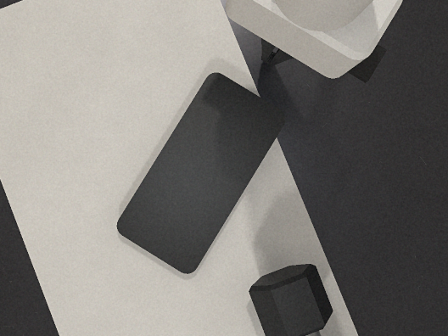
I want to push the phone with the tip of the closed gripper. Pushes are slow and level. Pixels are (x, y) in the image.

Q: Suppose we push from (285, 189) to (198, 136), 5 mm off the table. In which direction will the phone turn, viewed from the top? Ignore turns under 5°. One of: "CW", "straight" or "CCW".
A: CCW
